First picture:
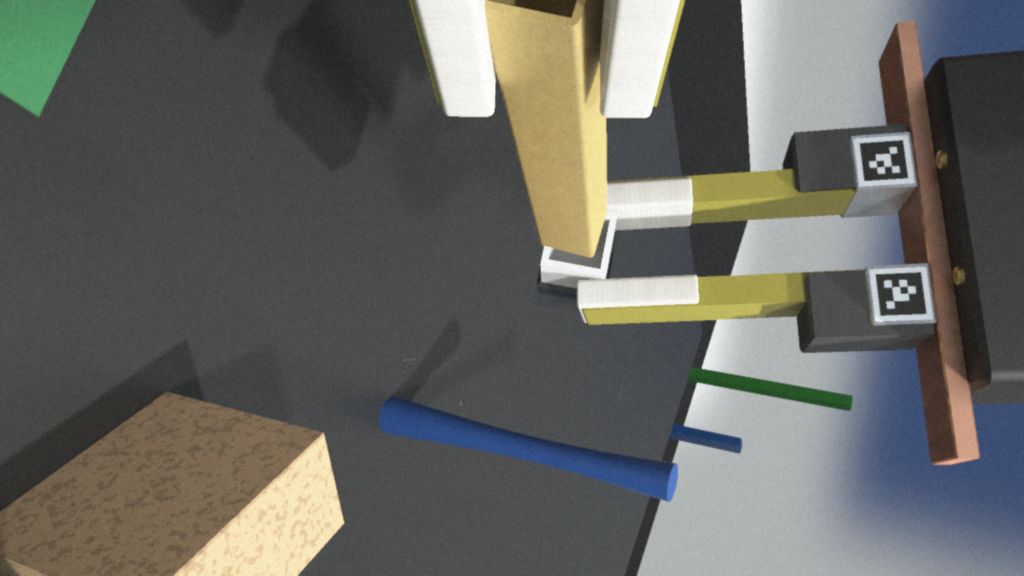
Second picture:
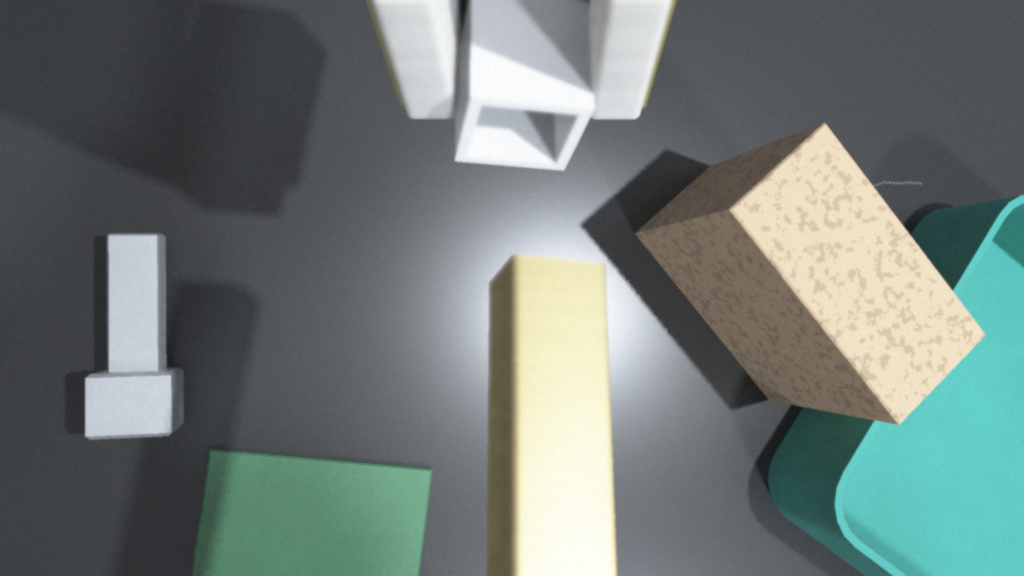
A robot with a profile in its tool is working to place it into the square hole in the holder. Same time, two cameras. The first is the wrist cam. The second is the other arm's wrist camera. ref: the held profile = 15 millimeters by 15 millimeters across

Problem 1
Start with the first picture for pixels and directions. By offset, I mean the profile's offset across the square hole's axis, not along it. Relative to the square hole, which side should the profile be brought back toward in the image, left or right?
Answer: Right

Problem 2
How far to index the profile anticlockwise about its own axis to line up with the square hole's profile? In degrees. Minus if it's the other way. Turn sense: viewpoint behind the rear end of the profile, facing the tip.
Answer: +5

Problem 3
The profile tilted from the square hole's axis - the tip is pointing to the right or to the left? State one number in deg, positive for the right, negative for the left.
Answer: +4

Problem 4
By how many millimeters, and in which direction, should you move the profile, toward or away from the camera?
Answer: 3.7 mm away from the camera

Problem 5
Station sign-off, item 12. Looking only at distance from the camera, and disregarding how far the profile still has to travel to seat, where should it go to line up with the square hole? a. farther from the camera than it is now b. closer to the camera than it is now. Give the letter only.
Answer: a

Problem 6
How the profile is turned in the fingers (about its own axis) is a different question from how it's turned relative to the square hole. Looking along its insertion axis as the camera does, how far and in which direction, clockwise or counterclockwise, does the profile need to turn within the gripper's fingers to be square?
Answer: It needs to turn 15° counterclockwise in the fingers.

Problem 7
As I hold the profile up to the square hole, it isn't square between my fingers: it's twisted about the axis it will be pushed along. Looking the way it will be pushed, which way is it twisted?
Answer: Clockwise

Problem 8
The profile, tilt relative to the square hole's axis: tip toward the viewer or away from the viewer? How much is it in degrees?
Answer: 0°
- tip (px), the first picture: (573, 225)
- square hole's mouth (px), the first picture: (579, 239)
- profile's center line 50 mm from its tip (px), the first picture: (564, 151)
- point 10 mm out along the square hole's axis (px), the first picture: (580, 229)
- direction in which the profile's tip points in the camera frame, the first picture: [0.11, 0.26, 0.96]
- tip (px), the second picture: (545, 274)
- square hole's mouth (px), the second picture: (520, 136)
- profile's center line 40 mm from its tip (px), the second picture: (549, 539)
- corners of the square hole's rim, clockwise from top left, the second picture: (481, 105), (579, 114), (556, 164), (467, 156)
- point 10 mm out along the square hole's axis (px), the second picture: (521, 189)
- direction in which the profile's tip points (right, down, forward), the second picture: [0.00, -0.95, 0.31]
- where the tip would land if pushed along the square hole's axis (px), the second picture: (541, 143)
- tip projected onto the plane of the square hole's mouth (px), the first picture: (571, 250)
